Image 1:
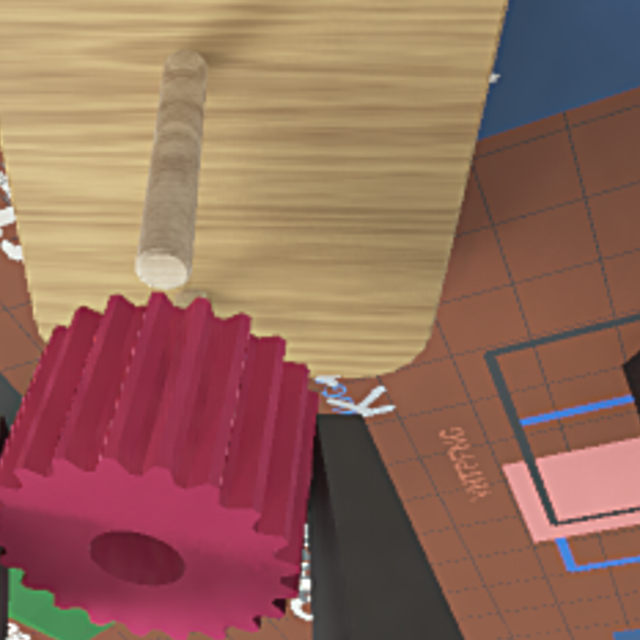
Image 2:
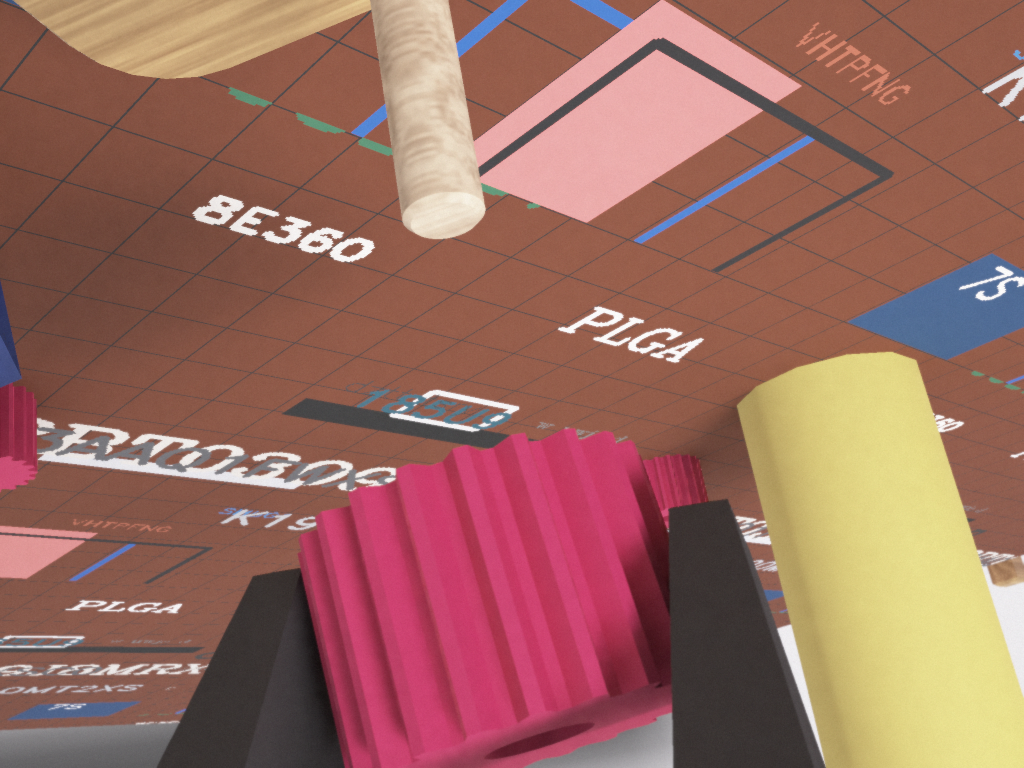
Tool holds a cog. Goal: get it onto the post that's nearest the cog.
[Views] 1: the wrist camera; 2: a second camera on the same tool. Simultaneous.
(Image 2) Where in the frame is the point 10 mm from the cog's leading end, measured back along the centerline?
(510, 641)
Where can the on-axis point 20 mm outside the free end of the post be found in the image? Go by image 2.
(485, 471)
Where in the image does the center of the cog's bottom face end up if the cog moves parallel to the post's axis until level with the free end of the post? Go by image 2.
(433, 258)
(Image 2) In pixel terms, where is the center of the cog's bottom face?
(472, 509)
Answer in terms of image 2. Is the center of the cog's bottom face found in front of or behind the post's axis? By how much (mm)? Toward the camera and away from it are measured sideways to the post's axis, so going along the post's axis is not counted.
5.4 mm behind
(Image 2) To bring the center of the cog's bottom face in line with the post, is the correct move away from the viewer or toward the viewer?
Toward
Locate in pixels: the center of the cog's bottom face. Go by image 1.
(177, 394)
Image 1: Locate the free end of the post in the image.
(163, 272)
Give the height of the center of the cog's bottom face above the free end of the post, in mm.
21.0
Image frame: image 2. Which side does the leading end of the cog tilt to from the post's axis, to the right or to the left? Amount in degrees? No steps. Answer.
7 degrees left
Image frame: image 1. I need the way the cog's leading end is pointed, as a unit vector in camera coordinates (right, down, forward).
[0.19, -0.68, 0.71]
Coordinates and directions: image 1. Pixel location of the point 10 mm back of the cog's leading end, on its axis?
(155, 485)
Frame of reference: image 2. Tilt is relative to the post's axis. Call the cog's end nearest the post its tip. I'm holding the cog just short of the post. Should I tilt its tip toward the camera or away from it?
Toward the camera.
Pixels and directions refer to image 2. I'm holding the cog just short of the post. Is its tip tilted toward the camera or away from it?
Away from the camera.
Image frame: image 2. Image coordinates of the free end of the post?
(445, 221)
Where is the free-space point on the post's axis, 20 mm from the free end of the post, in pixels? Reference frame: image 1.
(147, 416)
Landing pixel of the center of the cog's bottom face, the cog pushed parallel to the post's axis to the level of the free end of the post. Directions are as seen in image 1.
(190, 241)
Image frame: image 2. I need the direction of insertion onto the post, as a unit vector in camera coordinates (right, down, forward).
[-0.16, -0.91, 0.38]
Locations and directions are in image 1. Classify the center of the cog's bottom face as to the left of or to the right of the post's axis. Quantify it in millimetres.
2.6 mm right
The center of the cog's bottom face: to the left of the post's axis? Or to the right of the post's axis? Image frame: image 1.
Right
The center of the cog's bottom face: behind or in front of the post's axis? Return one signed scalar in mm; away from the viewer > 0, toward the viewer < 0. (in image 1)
-4.9
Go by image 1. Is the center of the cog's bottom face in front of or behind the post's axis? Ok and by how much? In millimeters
4.9 mm in front
